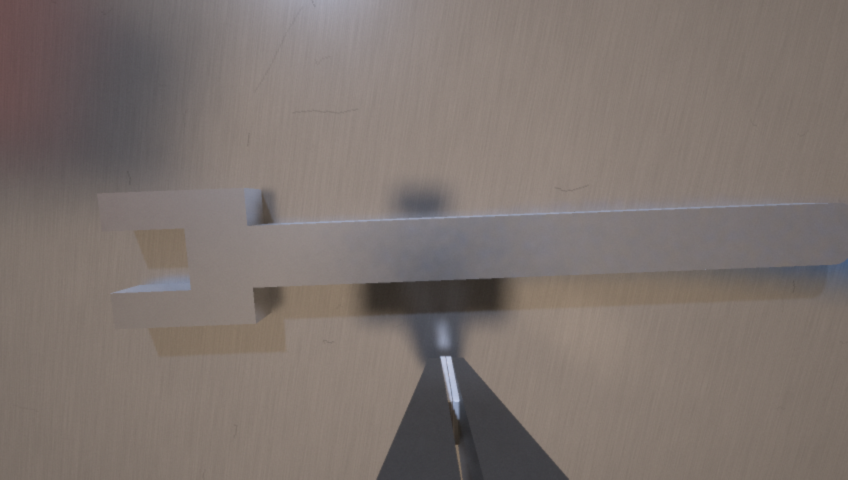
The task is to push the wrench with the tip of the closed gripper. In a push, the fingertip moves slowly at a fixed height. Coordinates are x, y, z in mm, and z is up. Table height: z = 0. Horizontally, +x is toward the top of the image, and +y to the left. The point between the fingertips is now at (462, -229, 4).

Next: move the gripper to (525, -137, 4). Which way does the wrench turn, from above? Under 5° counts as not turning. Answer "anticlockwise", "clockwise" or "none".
clockwise

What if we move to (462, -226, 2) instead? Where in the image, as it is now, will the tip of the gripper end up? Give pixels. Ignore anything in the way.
(437, 369)
